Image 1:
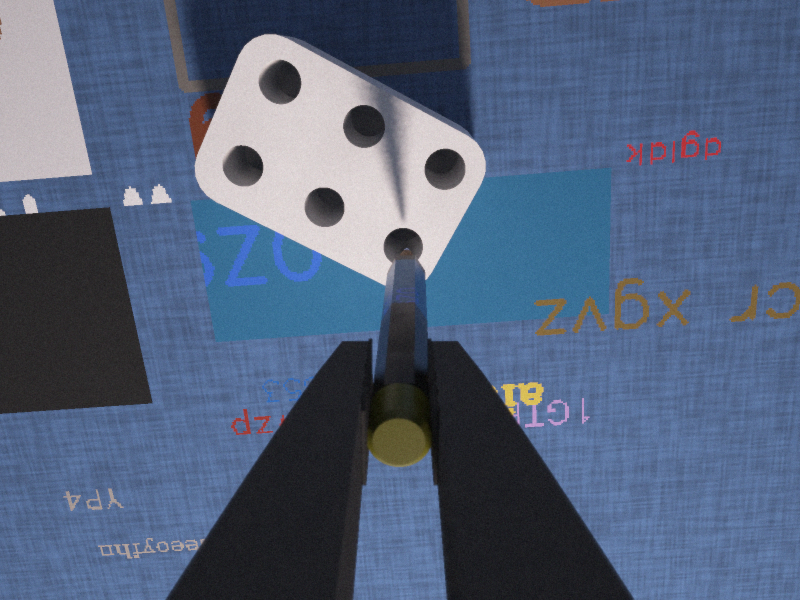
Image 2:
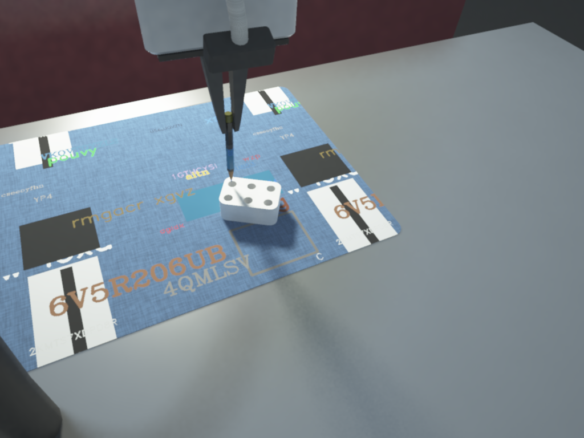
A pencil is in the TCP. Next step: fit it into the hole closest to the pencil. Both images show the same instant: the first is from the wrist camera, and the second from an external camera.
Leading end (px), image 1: [407, 249]
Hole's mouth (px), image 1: [403, 247]
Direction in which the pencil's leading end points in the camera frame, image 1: [0.02, -0.34, 0.94]
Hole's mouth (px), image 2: [232, 183]
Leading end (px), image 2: [231, 181]
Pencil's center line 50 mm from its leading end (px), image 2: [229, 151]
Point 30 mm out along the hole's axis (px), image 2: [231, 166]
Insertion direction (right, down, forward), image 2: [-0.06, 0.66, 0.75]
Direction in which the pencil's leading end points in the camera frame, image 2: [-0.07, 0.67, 0.74]
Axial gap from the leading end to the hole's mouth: 5.2 mm
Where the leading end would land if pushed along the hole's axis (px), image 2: [231, 184]
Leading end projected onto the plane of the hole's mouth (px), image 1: [407, 244]
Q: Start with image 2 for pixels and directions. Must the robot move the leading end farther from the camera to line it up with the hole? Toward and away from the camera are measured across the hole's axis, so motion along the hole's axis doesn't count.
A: Yes
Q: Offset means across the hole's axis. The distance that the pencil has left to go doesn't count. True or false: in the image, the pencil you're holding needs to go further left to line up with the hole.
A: False
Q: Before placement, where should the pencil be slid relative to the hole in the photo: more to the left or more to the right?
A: It should be slid more to the right.
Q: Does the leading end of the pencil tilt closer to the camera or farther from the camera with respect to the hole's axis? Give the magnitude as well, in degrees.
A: Closer, 1 degree
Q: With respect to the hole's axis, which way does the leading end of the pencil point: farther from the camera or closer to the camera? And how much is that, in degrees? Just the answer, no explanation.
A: Closer, 1 degree
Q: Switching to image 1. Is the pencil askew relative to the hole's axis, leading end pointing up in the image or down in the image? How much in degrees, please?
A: 0 degrees
